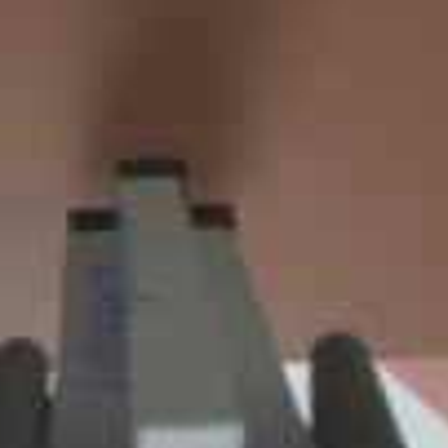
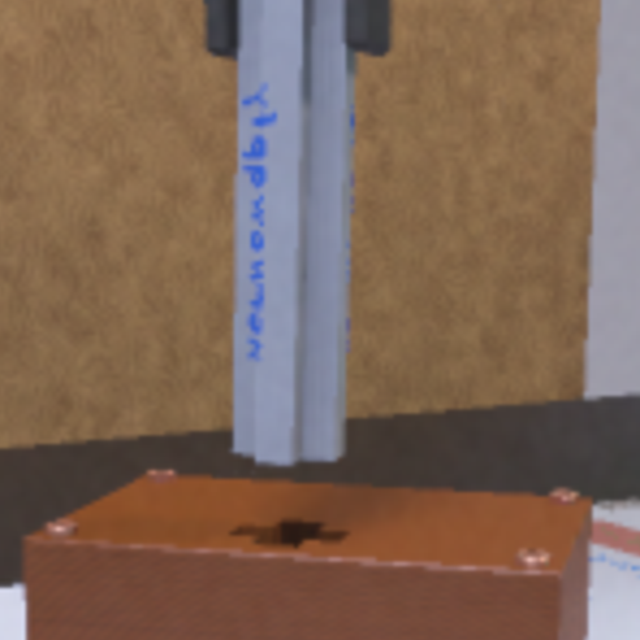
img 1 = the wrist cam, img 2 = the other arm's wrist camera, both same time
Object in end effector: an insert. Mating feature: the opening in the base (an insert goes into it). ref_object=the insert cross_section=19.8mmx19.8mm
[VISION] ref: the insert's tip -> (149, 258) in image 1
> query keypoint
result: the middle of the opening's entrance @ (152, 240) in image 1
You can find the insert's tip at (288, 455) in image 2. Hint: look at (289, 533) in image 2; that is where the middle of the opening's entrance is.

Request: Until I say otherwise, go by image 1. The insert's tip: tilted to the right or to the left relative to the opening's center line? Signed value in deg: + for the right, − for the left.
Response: -1

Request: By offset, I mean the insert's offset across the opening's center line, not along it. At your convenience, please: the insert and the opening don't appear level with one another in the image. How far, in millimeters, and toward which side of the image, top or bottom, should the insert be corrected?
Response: Toward the bottom, 0.9 mm
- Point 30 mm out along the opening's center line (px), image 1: (155, 296)
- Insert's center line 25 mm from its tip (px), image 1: (156, 309)
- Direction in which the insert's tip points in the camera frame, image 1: [-0.07, -0.14, 0.99]
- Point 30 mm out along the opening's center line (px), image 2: (289, 375)
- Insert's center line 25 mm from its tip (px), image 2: (291, 322)
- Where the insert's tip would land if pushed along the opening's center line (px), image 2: (288, 532)
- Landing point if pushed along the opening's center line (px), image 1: (148, 233)
